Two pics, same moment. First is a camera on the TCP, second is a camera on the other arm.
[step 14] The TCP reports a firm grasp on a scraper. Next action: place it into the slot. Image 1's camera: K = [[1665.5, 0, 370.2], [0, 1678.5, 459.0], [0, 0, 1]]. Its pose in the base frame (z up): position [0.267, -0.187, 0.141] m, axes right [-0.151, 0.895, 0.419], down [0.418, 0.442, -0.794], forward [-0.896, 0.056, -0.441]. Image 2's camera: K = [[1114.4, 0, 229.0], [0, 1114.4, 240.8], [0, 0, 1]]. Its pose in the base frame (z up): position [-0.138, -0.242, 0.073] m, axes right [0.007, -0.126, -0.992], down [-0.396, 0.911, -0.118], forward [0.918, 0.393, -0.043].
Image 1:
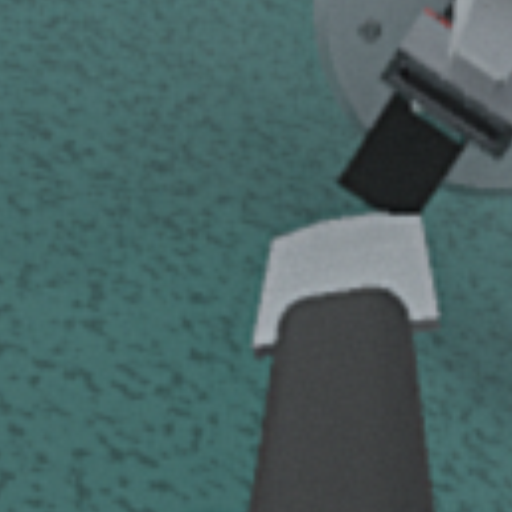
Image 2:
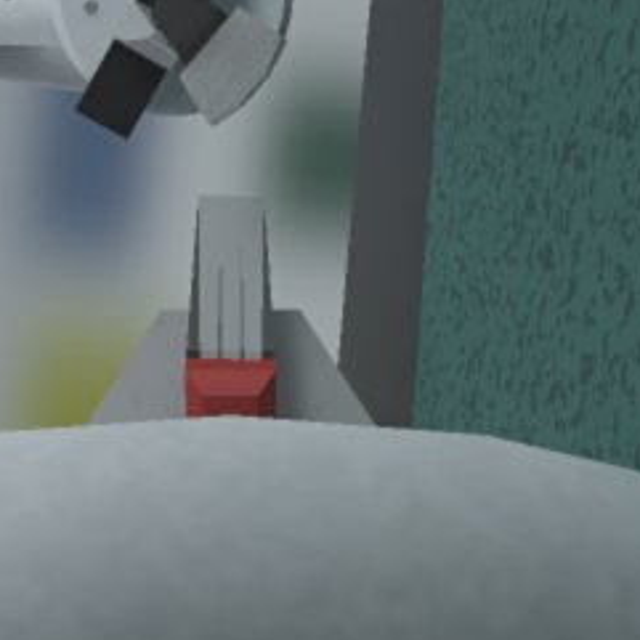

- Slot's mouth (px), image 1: (449, 105)
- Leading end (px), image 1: (347, 220)
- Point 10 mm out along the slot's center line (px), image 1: (442, 118)
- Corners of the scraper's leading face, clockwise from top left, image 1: (322, 222), (371, 214), (372, 219), (323, 227)
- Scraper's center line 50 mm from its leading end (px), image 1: (346, 319)
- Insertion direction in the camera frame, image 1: [0.15, -0.41, 0.90]
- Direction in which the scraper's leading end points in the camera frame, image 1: [-0.01, -0.35, 0.94]
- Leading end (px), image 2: (254, 89)
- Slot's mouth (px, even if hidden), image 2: (230, 299)
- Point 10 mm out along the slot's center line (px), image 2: (230, 263)
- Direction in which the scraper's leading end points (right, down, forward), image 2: [0.15, 0.30, -0.94]
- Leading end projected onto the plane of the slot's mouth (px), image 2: (266, 256)
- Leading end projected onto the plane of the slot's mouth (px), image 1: (411, 106)
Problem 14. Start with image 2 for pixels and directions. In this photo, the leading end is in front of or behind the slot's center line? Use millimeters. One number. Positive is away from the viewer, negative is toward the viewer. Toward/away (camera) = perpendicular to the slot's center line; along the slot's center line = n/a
-5.3
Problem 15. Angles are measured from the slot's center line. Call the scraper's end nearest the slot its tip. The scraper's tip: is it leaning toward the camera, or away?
toward
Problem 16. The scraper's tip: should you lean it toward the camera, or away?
away
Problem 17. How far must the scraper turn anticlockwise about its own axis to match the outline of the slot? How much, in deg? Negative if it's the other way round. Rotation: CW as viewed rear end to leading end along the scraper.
-42
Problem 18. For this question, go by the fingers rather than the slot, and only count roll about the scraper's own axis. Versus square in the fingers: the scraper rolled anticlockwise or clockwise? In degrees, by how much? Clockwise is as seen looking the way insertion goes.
Anticlockwise, 11°
